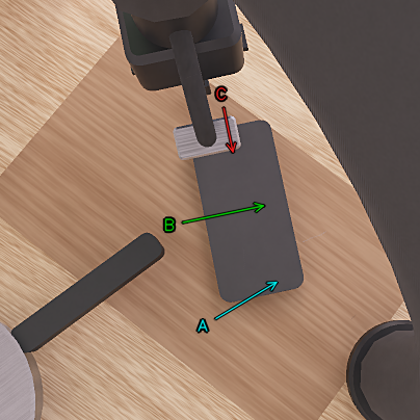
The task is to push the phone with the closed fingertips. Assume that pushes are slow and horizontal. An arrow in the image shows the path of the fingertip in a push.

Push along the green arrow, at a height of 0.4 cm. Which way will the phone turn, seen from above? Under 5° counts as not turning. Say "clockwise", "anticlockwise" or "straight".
straight
